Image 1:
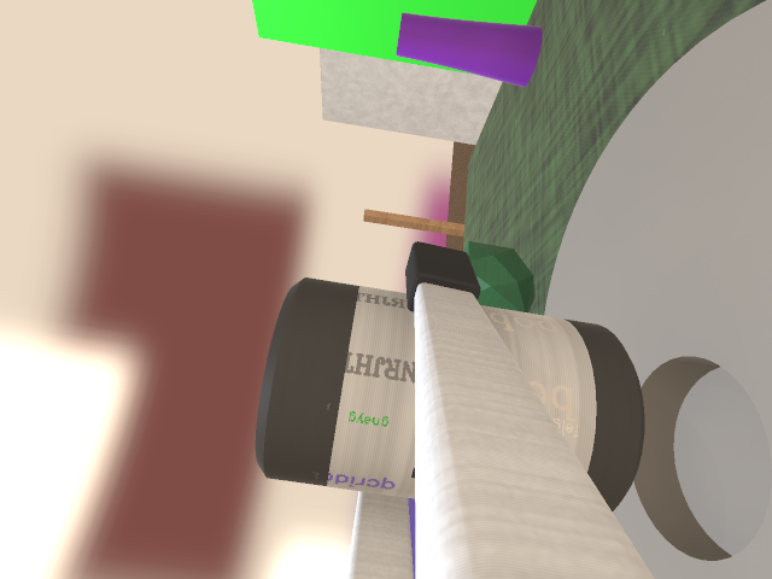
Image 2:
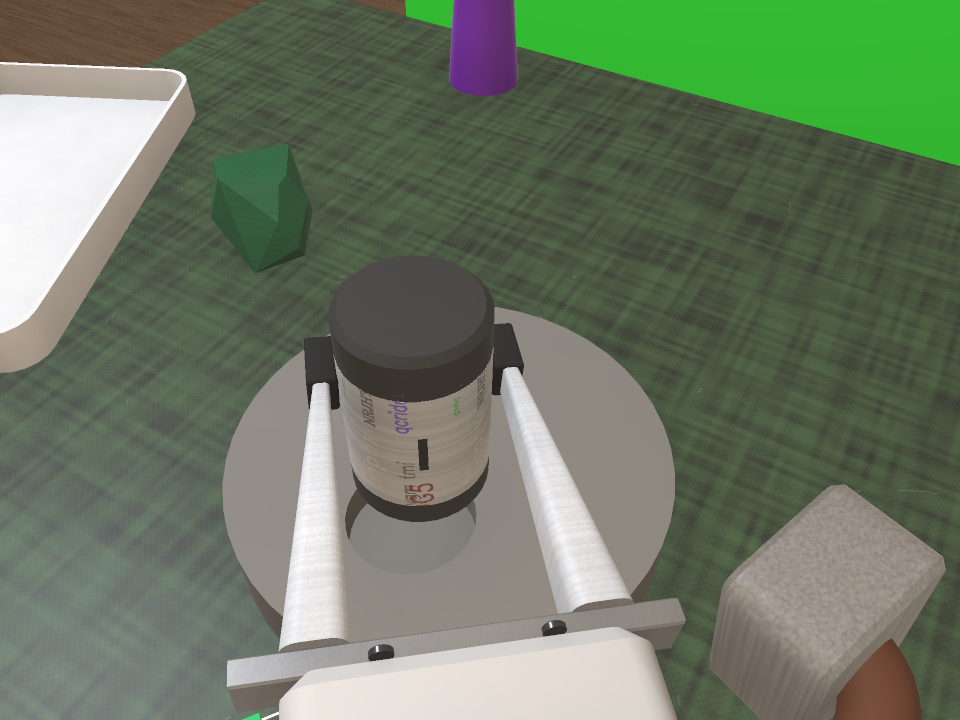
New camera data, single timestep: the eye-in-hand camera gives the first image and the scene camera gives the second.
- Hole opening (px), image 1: (685, 450)
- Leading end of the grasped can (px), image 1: (590, 418)
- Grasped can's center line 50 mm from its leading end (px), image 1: (360, 384)
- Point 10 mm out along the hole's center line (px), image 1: (641, 444)
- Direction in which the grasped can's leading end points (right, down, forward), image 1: [0.99, 0.16, 0.05]
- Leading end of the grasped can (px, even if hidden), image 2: (421, 468)
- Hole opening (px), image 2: (410, 515)
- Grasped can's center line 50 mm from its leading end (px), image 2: (414, 351)
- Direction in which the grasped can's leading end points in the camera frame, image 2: [-0.02, 0.69, 0.72]
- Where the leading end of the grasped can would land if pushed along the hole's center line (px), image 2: (424, 510)
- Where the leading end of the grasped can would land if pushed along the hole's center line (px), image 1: (692, 432)

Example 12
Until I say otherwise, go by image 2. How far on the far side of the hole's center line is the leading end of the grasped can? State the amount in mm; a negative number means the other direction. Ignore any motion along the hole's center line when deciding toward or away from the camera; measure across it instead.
1.1

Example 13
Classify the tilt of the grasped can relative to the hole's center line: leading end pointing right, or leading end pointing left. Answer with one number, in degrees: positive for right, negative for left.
-1

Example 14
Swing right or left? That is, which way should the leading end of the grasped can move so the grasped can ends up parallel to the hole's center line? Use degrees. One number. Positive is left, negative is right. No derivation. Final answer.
-1

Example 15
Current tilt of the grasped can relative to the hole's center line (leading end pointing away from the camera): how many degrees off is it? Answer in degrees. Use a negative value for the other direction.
0

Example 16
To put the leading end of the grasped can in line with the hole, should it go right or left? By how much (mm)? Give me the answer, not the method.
Left, 4.5 mm

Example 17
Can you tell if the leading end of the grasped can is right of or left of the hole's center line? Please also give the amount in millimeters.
Right, 4.5 mm
